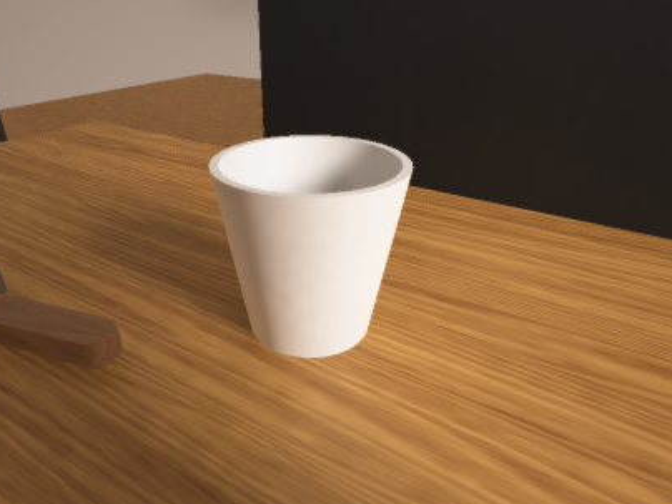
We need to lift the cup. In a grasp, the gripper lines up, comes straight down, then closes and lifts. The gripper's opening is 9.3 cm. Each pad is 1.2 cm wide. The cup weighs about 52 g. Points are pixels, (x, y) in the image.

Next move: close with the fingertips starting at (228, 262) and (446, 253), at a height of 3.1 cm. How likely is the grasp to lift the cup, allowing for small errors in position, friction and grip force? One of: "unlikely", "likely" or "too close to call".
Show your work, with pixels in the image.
Way in: a finger hits the cup at (218, 160).
Answer: unlikely
